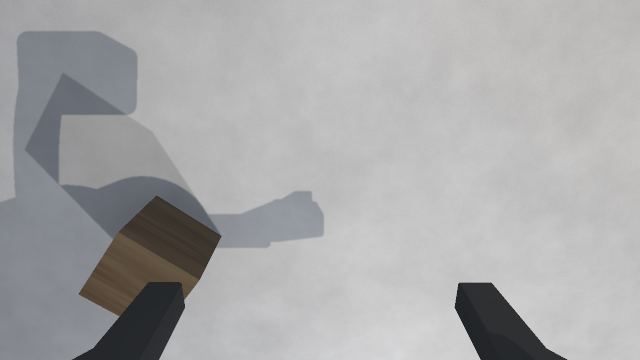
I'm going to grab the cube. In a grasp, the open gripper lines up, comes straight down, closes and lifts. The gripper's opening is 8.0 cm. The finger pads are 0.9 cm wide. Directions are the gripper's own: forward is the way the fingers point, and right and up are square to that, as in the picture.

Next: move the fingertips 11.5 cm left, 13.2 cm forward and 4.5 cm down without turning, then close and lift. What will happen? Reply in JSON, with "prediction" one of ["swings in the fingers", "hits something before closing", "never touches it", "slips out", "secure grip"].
{"prediction": "slips out"}

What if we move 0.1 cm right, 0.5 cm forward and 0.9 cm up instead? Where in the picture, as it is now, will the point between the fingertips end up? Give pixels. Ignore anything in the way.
[322, 259]

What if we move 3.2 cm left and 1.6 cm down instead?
[215, 337]

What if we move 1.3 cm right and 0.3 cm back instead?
[366, 303]
